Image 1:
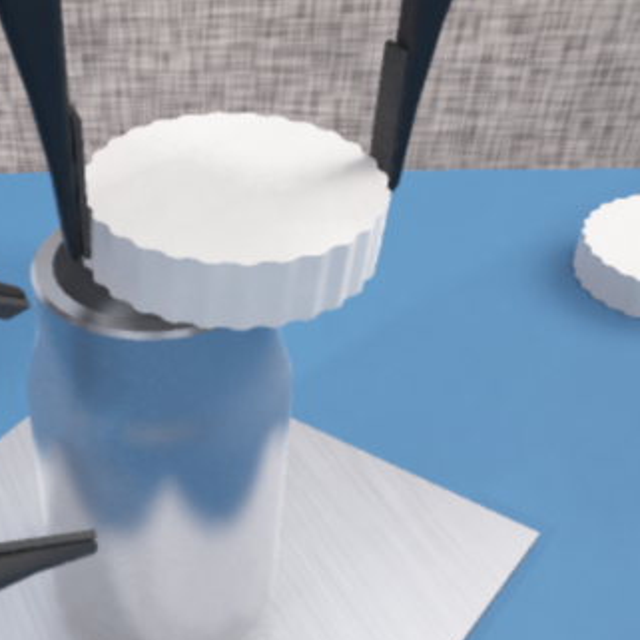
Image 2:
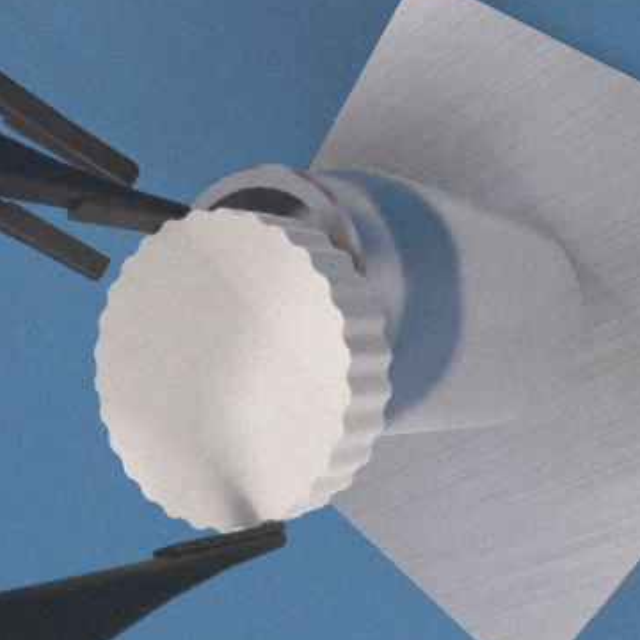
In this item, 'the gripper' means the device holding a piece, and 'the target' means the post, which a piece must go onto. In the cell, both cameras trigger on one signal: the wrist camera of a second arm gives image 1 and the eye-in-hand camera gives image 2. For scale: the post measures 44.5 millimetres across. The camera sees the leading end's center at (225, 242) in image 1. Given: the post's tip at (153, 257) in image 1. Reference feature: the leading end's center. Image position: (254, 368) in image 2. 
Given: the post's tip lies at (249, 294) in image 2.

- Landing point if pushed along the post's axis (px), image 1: (225, 249)
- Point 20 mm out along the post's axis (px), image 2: (171, 286)
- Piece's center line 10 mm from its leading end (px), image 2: (218, 370)
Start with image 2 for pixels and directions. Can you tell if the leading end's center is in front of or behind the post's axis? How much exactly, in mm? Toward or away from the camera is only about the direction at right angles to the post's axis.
In front, 3 mm
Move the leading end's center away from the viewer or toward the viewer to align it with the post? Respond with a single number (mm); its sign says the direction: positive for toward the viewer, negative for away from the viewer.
-3
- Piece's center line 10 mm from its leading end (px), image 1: (230, 192)
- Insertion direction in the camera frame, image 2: [0.65, 0.00, 0.76]
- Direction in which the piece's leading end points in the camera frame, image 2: [0.63, -0.05, 0.78]
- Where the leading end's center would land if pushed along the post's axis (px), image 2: (259, 368)
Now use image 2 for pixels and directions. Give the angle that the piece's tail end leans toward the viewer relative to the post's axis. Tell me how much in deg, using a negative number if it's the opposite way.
1.4
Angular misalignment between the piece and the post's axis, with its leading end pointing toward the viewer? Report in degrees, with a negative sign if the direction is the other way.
-1.4
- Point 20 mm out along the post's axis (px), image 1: (151, 156)
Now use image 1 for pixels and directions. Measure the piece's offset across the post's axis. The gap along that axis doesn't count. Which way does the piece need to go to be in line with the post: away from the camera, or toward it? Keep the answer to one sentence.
It needs to go toward the camera.
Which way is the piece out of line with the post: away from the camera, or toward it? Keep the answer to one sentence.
It is out of line away from the camera.
